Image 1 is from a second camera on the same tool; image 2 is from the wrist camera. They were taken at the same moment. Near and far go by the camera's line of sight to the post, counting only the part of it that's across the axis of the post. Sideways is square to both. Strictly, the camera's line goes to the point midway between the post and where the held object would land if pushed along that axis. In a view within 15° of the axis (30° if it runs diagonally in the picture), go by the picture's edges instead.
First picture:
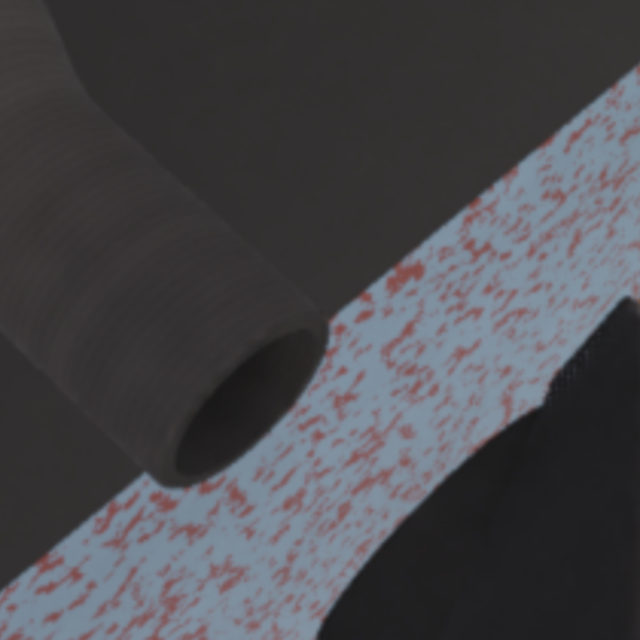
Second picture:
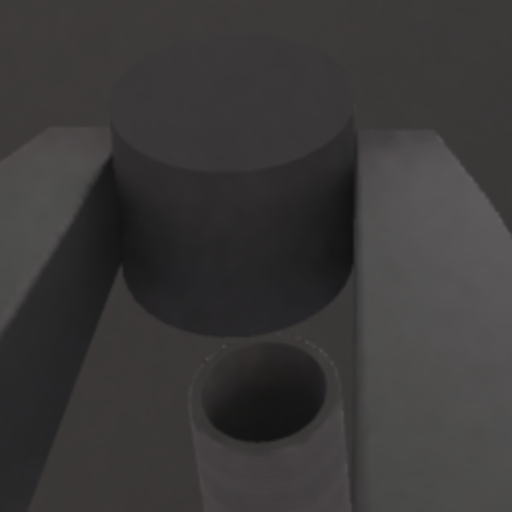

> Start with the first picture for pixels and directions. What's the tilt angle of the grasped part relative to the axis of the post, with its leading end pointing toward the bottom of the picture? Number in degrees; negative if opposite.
-2
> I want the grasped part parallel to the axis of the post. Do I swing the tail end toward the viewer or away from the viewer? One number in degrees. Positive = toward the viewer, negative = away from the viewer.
4
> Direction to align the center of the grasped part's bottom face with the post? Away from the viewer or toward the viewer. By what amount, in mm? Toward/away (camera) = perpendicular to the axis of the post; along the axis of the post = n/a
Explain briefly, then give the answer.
The first picture: leading end at [438, 525], post at [248, 403]
The second picture: leading end at [239, 257], post at [264, 390]
Let g be the gap along the axis, d the offset away from the first picture's camera, and s the offset downward in the first picture
s ≈ -2.0 mm
In the first picture it looks 10.9 mm out along the axis: 0.94 g + 0.34 d = 10.9
In the second picture it looks -0.7 mm across the axis (right is positive): 0.47 d + 0.88 s = -0.7
Solving: g = 10.8 mm, d = 2.3 mm
Answer: 2.3 mm toward
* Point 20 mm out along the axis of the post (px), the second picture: [240, 184]
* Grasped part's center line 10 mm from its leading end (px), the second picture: [234, 144]
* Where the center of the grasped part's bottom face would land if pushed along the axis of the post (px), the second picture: [251, 362]
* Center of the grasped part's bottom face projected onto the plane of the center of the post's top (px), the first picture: [286, 384]
